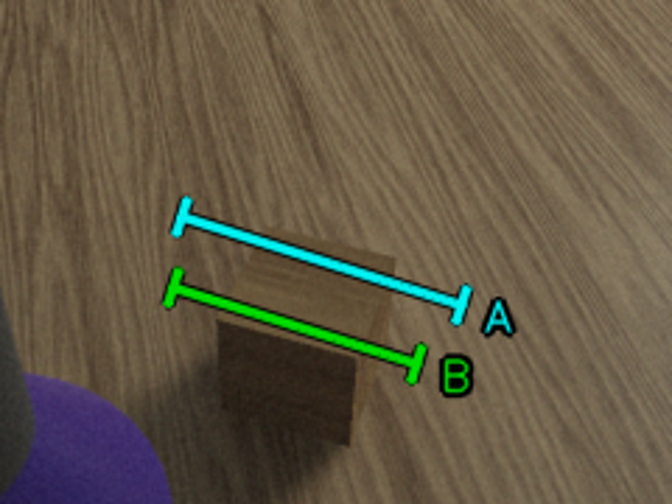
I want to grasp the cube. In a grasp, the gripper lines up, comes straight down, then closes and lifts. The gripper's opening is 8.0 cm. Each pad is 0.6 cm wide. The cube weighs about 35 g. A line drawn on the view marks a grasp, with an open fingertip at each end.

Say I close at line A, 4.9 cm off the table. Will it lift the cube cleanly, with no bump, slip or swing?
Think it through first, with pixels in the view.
Open fingertips: (181, 216) and (461, 305)
Way in: clear.
Between the pads: nothing. They close 1.1 cm short of it.
Answer: No
